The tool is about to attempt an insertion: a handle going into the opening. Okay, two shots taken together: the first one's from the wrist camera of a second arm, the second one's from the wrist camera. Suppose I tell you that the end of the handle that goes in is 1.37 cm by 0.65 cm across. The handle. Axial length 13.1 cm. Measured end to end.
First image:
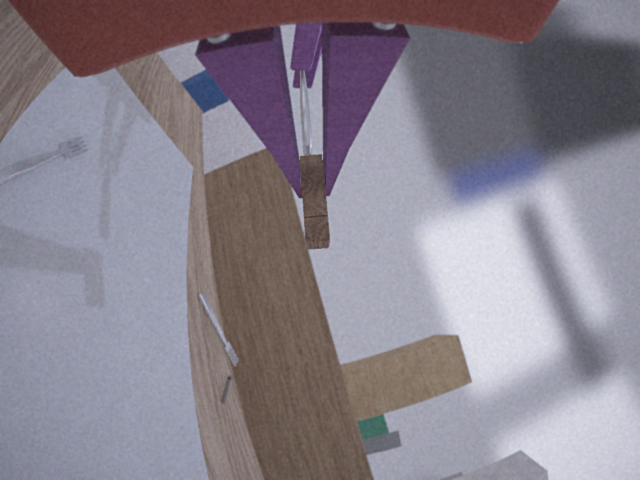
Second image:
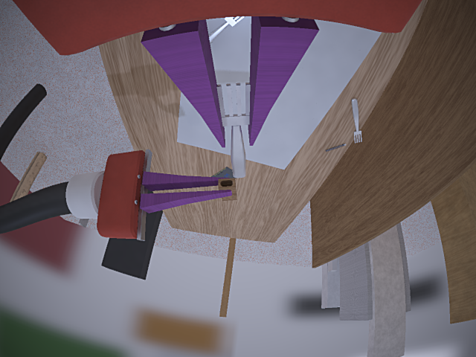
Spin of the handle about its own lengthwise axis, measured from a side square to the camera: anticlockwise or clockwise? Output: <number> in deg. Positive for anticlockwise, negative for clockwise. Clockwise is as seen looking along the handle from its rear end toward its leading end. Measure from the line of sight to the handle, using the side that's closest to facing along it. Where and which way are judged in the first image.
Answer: -0.6
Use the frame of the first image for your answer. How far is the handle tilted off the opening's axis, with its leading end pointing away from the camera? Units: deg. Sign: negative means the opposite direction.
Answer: 0.0
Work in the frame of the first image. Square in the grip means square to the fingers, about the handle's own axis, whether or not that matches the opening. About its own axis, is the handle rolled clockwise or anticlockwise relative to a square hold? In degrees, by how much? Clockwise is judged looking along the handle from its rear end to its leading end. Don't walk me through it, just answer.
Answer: 0.0°
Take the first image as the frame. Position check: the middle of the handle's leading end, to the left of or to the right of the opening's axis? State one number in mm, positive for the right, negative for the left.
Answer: -1.7
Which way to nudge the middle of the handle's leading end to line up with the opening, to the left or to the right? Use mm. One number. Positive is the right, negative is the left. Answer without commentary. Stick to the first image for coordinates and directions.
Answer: 1.7
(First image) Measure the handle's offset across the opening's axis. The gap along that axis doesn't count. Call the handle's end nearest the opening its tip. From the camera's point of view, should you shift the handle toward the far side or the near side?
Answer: The near side
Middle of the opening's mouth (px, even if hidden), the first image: (311, 163)
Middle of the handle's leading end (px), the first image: (308, 156)
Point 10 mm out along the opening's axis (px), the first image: (310, 148)
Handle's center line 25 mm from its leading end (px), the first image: (306, 125)
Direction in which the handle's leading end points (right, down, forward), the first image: [0.08, 0.97, -0.24]
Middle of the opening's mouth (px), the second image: (226, 183)
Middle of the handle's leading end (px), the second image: (239, 176)
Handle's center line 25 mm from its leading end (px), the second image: (238, 166)
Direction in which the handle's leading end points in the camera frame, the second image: [0.03, 0.38, 0.92]
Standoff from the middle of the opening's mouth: 14.1 mm
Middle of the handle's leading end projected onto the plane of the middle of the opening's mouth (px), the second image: (239, 181)
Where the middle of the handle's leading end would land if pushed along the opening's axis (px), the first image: (309, 175)
